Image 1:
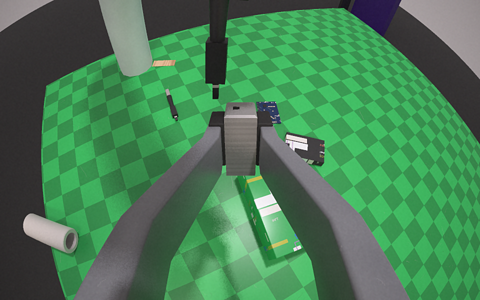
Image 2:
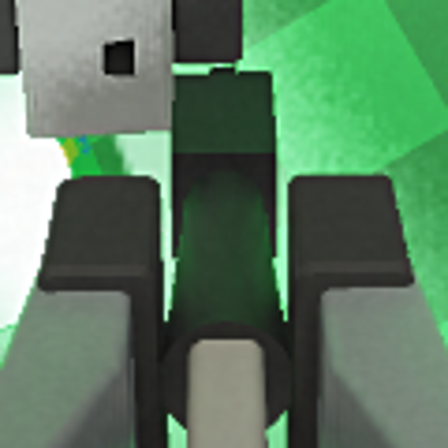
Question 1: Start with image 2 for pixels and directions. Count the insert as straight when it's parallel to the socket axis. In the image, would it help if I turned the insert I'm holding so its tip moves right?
No
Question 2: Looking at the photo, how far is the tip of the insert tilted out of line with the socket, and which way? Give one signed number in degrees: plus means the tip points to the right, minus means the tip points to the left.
4°
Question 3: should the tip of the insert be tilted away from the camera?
no
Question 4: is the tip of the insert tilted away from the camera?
yes
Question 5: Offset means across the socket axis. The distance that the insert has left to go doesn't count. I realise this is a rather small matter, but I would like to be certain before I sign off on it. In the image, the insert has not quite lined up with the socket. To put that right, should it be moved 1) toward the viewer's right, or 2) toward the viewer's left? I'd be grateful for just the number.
2
